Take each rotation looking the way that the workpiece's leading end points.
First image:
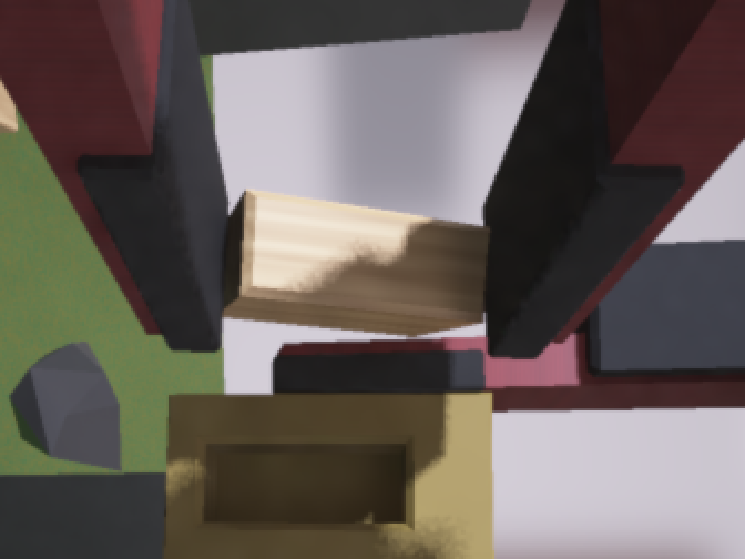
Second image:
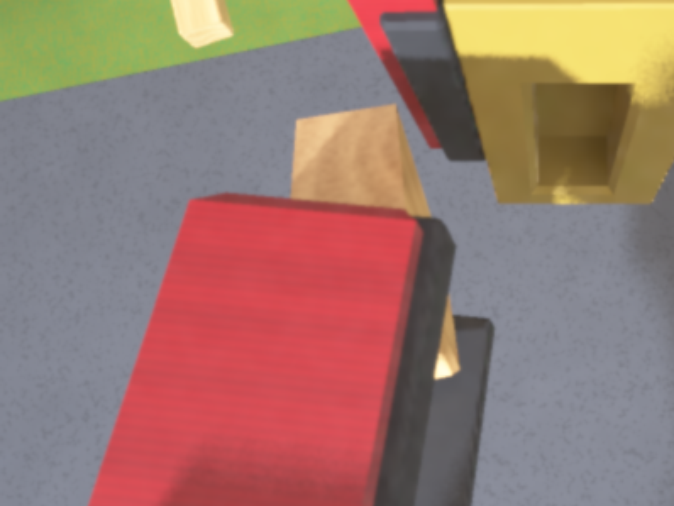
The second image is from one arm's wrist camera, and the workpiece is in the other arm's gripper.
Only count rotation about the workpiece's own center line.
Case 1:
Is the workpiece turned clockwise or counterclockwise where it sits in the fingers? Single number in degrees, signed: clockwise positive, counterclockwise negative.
+3

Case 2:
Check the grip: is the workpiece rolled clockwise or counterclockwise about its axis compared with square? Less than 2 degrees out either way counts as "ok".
clockwise
